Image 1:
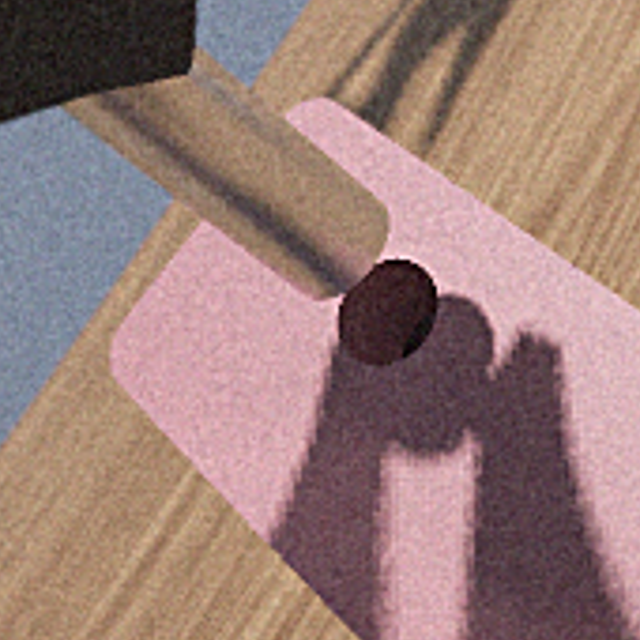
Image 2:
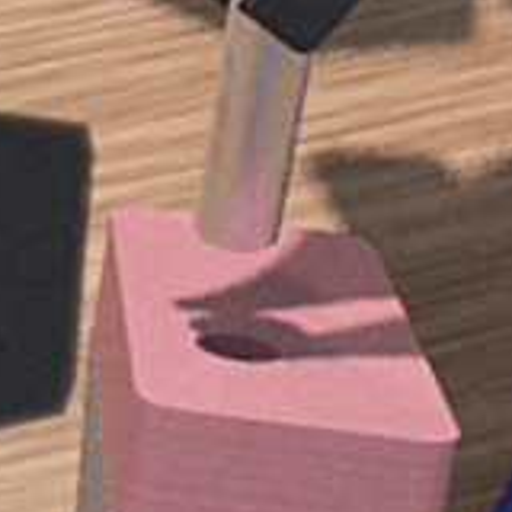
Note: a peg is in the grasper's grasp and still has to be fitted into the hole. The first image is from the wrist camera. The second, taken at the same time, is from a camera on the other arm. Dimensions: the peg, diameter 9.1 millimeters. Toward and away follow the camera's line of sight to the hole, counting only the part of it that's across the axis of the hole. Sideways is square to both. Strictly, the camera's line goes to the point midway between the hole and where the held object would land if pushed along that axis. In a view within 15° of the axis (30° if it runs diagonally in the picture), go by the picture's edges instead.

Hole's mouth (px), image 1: (386, 311)
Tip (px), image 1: (341, 247)
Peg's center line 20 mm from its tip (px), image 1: (150, 93)
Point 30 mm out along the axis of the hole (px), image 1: (172, 162)
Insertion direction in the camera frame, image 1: [0.58, 0.47, 0.66]
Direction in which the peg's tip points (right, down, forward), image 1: [0.70, 0.59, 0.41]
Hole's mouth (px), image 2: (238, 348)
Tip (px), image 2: (236, 229)
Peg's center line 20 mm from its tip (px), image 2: (265, 63)
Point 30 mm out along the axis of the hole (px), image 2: (285, 72)
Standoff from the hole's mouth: 12 mm
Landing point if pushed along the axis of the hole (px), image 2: (217, 340)
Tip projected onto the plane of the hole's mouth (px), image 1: (416, 302)

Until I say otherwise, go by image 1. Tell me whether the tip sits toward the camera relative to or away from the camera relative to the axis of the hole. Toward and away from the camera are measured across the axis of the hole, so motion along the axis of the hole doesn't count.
Toward

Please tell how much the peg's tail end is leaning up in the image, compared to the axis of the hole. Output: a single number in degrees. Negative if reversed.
2

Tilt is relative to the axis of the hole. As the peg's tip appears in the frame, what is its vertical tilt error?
Tip tilted down

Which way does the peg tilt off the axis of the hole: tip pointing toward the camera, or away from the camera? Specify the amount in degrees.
Toward, 17°

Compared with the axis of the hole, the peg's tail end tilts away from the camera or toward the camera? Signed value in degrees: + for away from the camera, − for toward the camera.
17
